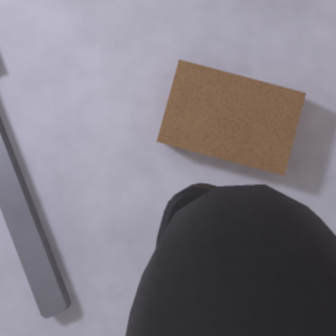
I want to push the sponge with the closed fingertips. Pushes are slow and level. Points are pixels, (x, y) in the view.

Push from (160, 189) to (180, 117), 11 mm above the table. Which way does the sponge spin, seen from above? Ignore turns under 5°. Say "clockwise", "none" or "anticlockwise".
clockwise
